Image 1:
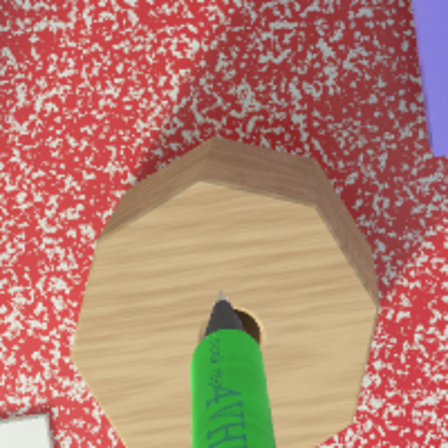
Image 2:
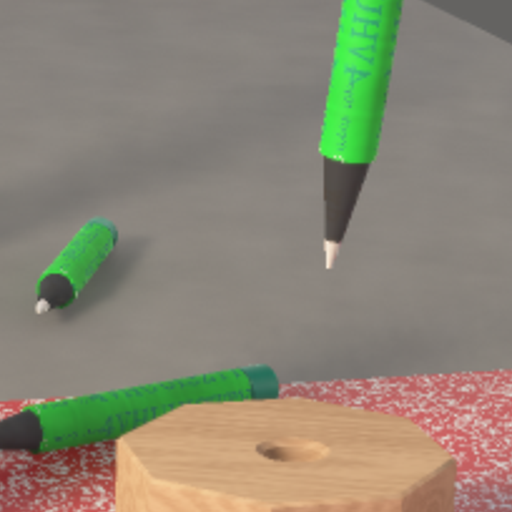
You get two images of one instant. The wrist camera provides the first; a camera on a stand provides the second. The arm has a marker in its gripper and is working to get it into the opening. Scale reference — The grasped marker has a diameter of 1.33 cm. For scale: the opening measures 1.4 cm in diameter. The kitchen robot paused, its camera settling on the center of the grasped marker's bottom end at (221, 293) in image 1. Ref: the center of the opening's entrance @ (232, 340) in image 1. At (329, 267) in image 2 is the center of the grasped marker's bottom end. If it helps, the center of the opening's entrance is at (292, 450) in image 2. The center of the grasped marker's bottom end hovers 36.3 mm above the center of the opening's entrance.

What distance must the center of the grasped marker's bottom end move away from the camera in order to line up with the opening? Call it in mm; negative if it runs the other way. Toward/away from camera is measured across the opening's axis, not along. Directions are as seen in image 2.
-25.9

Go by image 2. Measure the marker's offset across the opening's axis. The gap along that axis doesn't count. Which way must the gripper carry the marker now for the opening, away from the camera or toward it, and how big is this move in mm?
Toward the camera, 25.9 mm.

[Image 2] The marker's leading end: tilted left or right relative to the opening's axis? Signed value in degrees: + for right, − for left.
-6.5

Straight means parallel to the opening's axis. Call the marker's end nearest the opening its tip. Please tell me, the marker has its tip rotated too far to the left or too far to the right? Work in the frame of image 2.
Too far to the left.

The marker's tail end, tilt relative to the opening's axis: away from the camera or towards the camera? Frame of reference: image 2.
Towards

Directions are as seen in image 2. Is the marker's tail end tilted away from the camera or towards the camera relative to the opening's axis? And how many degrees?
4.5° towards
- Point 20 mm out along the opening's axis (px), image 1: (225, 381)
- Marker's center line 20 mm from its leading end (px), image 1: (225, 342)
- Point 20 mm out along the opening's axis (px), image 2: (296, 365)
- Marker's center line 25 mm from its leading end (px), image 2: (345, 166)
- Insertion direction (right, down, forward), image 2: [-0.05, 0.96, 0.27]
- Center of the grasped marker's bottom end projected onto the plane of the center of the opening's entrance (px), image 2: (322, 416)
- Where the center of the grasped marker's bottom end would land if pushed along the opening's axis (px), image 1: (234, 231)

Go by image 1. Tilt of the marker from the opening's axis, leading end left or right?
Left

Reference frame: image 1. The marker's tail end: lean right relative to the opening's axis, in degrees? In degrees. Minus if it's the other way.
7.8

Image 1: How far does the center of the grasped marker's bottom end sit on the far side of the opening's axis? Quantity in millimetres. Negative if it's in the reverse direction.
-26.3
